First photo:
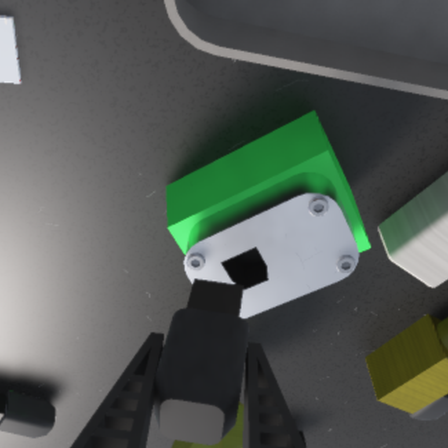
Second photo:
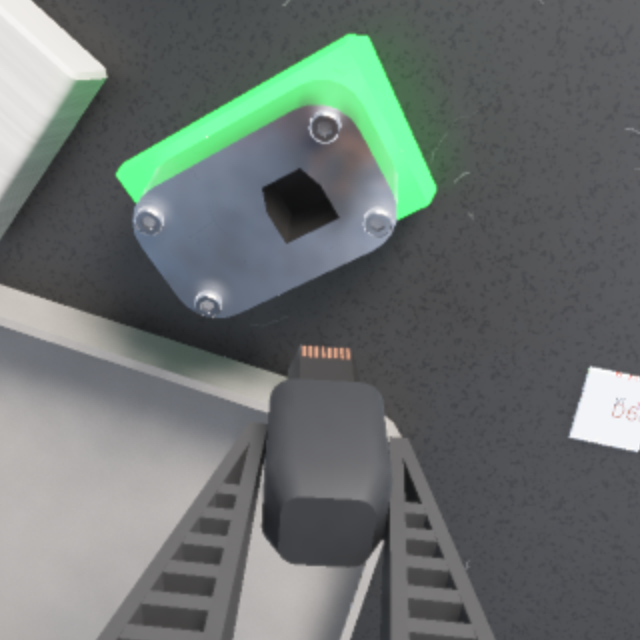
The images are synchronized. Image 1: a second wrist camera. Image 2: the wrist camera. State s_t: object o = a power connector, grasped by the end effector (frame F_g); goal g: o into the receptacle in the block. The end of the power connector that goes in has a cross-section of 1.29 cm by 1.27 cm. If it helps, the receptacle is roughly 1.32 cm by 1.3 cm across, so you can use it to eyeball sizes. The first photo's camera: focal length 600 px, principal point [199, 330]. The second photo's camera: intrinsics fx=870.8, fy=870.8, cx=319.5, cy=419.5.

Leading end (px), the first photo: [217, 301]
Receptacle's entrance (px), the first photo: [247, 270]
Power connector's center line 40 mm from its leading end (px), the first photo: [192, 417]
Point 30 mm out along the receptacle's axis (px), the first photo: [246, 325]
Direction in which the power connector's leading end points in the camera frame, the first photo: [0.15, -0.64, 0.75]
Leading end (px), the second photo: [323, 377]
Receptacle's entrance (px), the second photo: [296, 205]
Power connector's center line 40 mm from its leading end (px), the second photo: [326, 525]
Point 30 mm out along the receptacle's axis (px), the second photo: [281, 274]
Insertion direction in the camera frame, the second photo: [0.07, -0.61, 0.79]
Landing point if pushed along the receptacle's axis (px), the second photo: [335, 271]
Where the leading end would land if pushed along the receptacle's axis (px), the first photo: [223, 228]

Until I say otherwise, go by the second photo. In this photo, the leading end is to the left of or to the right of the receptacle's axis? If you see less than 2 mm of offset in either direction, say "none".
Right

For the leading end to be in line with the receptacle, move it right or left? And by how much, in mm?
Left, 10.4 mm

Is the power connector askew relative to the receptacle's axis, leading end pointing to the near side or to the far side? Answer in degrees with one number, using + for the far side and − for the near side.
4

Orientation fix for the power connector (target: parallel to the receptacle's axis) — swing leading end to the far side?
No

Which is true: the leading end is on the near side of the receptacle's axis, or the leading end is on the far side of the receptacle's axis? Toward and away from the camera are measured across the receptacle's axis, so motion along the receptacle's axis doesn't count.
Far side

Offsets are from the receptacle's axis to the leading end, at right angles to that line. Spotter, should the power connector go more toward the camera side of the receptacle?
Yes

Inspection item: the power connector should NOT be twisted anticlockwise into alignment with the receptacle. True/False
False

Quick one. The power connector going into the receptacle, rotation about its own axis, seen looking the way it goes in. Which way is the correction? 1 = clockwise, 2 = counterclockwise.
2

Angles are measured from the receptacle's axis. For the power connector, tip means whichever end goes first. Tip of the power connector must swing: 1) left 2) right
2

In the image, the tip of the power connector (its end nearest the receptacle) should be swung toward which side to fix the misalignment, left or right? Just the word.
right

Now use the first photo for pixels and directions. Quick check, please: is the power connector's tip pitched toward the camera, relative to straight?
Yes

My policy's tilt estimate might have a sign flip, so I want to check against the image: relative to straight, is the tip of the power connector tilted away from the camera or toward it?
The tip is tilted toward the camera.
